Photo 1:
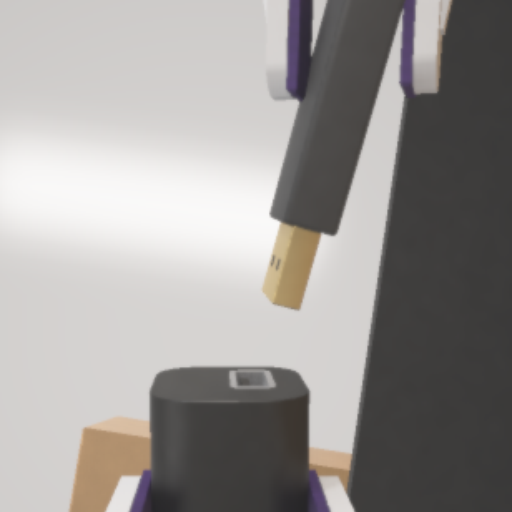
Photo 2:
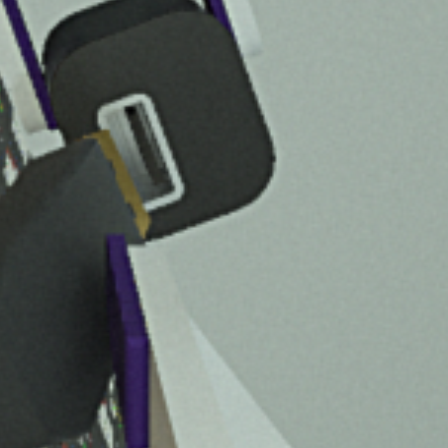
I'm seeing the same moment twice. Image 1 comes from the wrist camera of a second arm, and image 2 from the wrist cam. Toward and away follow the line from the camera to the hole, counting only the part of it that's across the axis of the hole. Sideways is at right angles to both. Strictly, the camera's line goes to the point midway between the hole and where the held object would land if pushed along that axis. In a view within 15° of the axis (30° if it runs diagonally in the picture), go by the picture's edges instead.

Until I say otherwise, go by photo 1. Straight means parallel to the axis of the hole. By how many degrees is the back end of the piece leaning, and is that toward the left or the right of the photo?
15.2°, toward the right.
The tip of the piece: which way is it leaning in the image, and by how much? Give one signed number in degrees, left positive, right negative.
15.2°
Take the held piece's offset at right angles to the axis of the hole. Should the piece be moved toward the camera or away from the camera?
away from the camera
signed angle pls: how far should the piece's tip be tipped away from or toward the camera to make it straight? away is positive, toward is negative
-2.4°
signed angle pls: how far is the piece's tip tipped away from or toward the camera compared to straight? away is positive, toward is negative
+2.4°
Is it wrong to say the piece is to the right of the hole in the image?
No
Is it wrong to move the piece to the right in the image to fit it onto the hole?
Yes
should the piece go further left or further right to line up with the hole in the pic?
further left
